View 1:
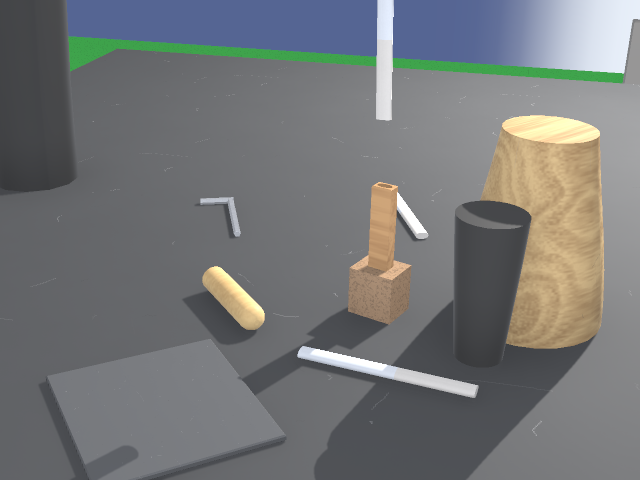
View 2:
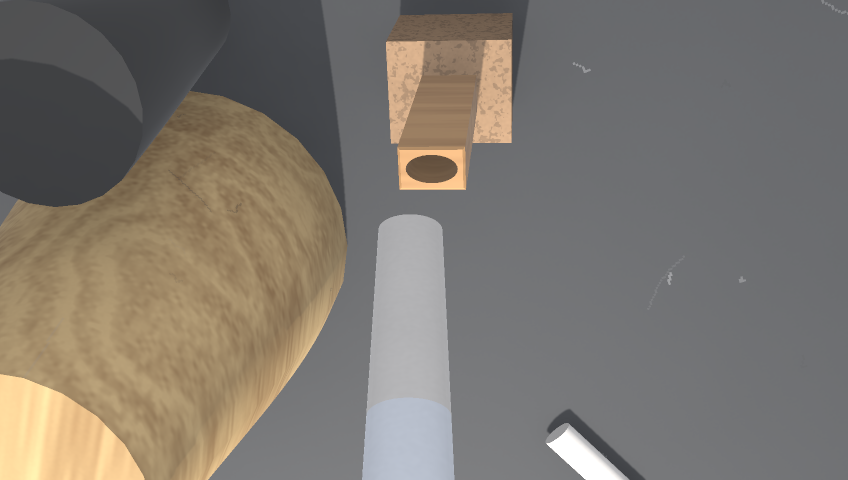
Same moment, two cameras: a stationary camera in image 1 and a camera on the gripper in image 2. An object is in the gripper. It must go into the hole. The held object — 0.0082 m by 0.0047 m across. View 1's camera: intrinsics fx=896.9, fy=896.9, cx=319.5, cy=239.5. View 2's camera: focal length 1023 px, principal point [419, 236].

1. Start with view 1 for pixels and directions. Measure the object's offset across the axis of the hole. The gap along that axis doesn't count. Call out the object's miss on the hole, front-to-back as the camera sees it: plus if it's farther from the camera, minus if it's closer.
-3.8 mm

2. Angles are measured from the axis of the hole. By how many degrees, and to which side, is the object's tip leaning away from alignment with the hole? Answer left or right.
2 degrees, right

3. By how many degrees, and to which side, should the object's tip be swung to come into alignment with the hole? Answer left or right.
2 degrees, left

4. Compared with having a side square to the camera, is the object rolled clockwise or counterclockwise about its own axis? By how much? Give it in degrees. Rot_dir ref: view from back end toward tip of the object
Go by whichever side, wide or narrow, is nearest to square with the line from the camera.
32 deg clockwise

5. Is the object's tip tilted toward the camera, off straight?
Yes.

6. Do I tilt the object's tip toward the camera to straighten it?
No.

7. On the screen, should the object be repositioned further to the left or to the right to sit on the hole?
It should be repositioned further to the right.

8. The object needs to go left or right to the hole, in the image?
Right

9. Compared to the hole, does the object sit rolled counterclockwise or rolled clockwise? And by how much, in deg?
3 deg clockwise
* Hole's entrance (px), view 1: [384, 185]
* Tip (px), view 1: [383, 119]
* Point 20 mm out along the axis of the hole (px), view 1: [387, 147]
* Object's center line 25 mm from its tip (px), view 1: [384, 66]
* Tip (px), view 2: [410, 230]
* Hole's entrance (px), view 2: [431, 169]
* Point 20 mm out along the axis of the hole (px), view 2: [420, 216]
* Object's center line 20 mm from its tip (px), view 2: [409, 316]
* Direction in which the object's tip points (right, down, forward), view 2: [0.00, -0.49, 0.87]
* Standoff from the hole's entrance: 3.53 cm
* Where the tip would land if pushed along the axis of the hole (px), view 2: [432, 142]
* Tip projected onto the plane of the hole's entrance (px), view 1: [380, 188]
